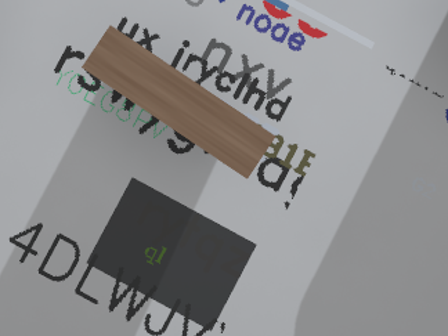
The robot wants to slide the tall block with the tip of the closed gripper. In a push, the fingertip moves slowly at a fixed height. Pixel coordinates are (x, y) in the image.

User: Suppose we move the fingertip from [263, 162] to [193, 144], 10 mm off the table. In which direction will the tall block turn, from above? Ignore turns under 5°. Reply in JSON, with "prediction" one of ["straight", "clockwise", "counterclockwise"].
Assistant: {"prediction": "clockwise"}

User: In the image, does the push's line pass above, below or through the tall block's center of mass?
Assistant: Below it

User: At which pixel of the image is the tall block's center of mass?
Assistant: [172, 101]
